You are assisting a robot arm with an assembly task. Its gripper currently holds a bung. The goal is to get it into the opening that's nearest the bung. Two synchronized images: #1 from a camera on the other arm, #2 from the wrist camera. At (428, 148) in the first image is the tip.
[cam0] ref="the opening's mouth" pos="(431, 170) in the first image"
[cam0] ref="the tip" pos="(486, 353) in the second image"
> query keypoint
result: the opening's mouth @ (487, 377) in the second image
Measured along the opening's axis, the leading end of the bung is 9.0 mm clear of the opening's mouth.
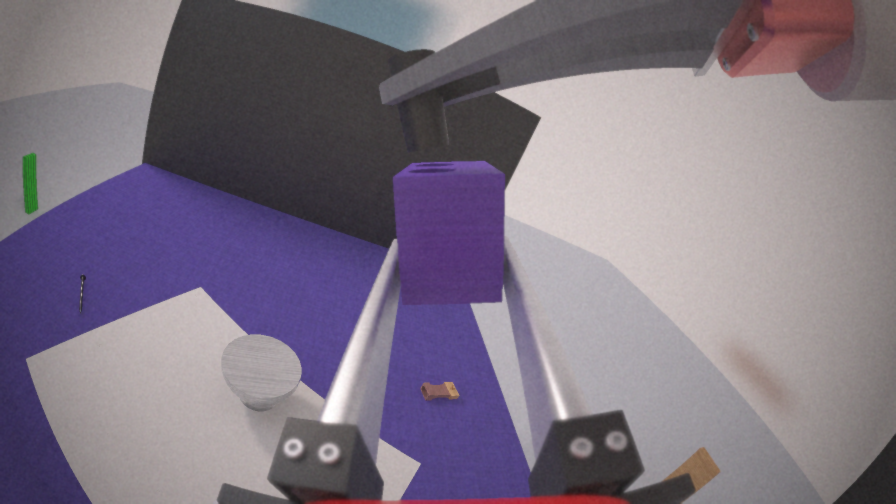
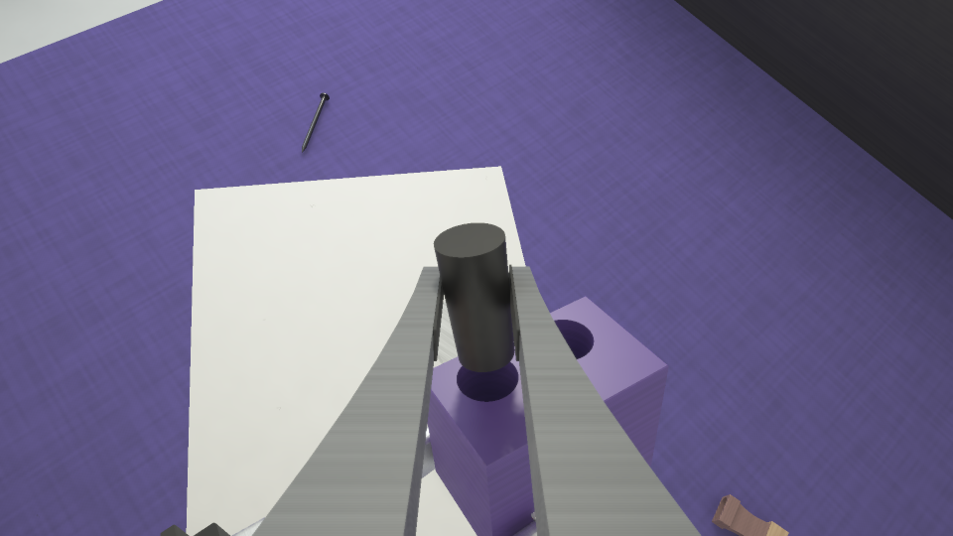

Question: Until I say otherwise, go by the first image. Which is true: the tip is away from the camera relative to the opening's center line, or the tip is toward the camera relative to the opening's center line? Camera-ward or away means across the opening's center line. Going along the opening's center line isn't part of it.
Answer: Away

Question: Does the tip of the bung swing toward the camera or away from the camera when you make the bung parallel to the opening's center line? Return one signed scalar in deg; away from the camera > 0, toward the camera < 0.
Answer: 1

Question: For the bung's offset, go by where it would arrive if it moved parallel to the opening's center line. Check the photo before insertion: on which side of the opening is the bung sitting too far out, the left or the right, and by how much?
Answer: The left, 1 mm

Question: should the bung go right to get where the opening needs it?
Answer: yes

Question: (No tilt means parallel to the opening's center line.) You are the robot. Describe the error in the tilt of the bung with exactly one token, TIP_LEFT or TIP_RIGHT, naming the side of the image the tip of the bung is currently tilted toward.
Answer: TIP_RIGHT

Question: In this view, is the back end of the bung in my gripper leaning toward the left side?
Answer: Yes
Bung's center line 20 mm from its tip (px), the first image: (419, 101)
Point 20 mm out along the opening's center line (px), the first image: (430, 121)
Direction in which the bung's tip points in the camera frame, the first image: [0.17, 0.94, 0.30]
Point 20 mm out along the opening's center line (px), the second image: (483, 330)
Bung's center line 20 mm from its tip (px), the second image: (478, 298)
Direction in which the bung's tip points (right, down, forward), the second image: [0.13, 0.86, 0.50]
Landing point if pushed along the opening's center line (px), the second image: (487, 374)
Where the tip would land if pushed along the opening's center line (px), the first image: (429, 170)
